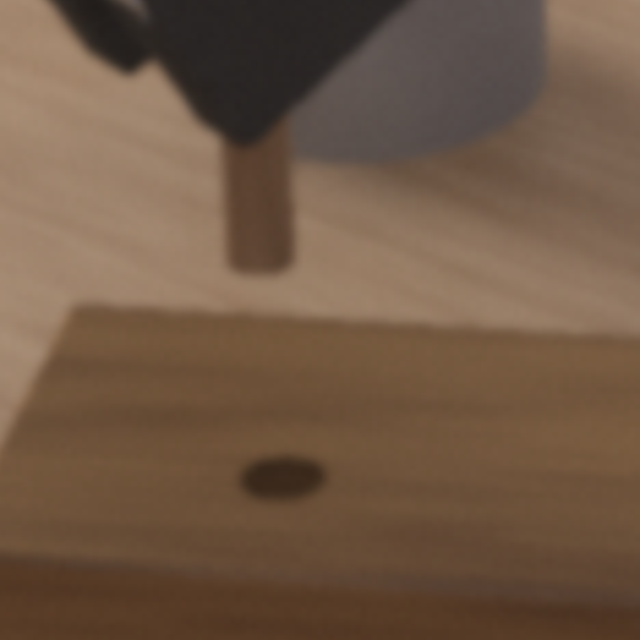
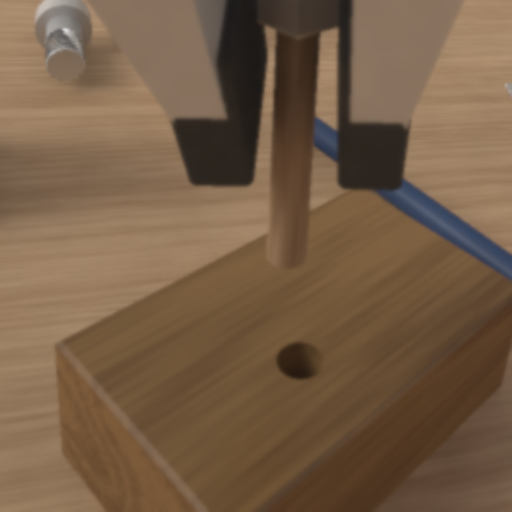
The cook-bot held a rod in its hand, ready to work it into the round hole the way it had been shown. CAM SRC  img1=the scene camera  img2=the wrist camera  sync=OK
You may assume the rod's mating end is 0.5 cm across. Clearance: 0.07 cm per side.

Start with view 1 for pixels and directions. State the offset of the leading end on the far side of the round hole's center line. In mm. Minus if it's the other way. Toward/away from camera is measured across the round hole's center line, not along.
3.2
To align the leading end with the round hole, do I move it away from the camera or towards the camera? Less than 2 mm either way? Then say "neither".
towards
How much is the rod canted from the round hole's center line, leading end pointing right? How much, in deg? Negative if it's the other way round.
-2
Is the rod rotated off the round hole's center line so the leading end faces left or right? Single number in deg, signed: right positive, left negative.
-2
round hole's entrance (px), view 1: (282, 478)
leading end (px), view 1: (260, 261)
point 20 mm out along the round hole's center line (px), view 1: (263, 231)
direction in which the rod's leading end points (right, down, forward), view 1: [0.00, 0.84, 0.54]
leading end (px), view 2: (286, 256)
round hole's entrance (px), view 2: (300, 360)
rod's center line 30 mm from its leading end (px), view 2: (298, 30)
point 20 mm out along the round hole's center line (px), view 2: (312, 237)
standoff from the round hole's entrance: 15.9 mm
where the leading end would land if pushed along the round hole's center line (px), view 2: (278, 351)
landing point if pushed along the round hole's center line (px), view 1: (276, 455)
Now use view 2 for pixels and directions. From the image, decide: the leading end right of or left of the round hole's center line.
left
